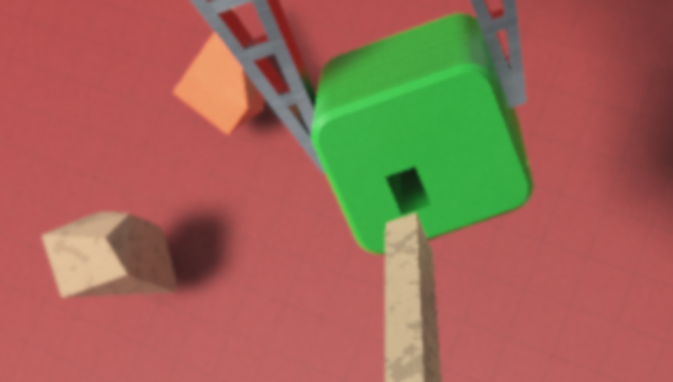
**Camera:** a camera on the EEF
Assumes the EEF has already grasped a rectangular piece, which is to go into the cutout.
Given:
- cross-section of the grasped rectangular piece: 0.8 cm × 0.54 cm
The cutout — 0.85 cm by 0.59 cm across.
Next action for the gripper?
It's lined up and straight, so push it straight in.

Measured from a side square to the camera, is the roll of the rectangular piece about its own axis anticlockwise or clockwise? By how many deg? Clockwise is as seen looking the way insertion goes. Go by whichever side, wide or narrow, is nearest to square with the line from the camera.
19° anticlockwise
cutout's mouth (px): (408, 191)
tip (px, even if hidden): (409, 236)
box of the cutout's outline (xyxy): [384, 166, 431, 215]
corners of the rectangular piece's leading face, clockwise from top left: (390, 223), (414, 215), (428, 248), (404, 256)
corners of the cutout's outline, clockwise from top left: (384, 176), (415, 166), (431, 205), (401, 215)
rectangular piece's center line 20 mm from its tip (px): (411, 297)
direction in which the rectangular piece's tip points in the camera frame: [-0.09, -0.40, 0.91]
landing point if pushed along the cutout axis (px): (408, 191)
